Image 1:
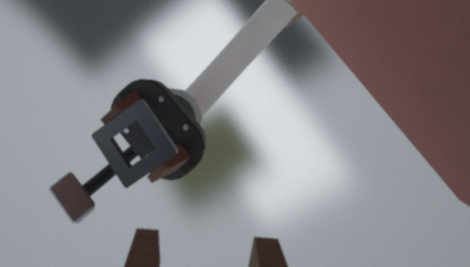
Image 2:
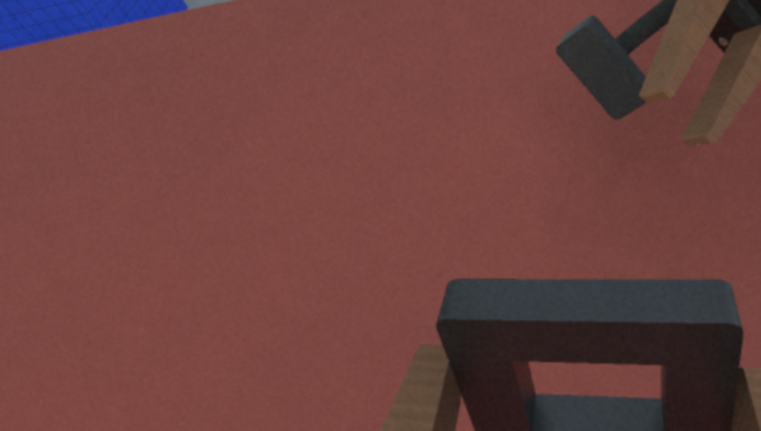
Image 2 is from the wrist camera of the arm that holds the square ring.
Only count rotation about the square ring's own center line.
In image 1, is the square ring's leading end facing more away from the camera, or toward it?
toward
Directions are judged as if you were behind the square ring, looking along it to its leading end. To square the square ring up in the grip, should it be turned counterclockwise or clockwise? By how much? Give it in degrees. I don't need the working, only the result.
6 deg clockwise
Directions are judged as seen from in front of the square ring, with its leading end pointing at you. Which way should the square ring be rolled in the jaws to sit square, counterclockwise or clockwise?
counterclockwise
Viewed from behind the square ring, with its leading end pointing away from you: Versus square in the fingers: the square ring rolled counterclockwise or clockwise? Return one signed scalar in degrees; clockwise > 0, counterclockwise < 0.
-6
